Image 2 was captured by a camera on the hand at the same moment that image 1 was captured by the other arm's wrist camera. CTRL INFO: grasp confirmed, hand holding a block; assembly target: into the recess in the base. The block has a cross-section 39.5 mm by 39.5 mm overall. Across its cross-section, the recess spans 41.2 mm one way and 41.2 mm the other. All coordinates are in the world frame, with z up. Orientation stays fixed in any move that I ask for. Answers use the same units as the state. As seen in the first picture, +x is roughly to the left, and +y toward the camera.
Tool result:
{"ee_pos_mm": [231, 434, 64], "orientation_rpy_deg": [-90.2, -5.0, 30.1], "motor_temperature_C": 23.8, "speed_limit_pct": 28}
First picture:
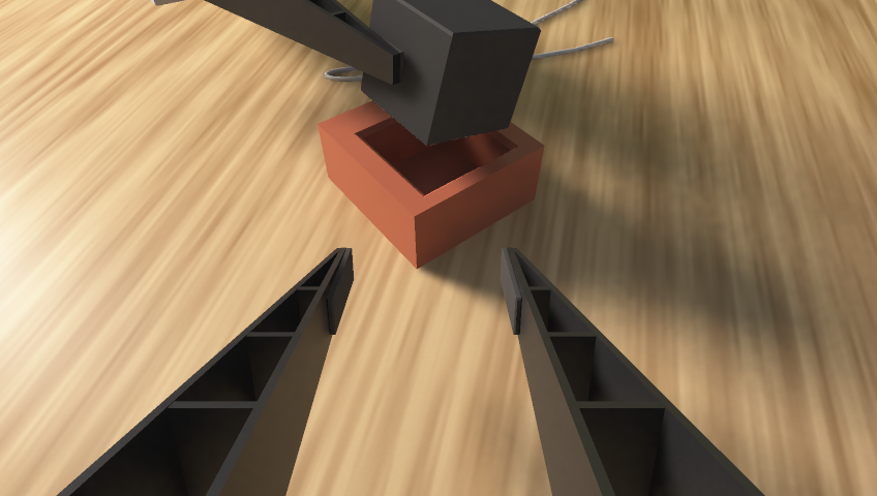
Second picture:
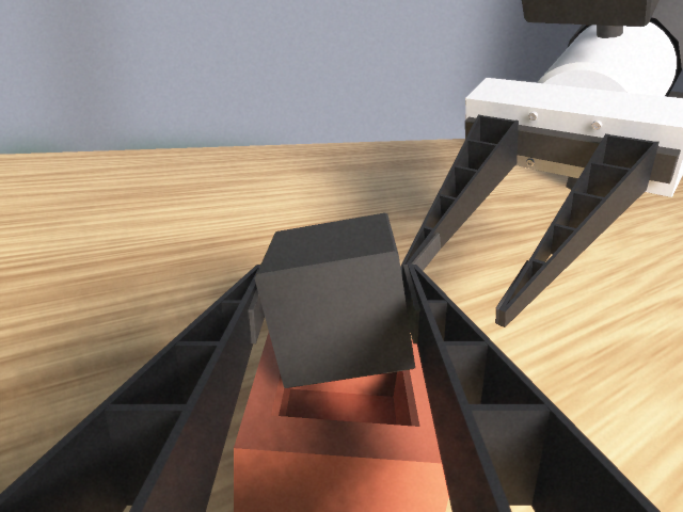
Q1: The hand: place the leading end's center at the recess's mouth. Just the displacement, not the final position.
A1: [0, 1, -13]
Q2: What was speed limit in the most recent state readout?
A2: 28%
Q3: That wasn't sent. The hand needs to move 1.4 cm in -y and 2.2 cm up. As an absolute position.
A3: [231, 420, 86]
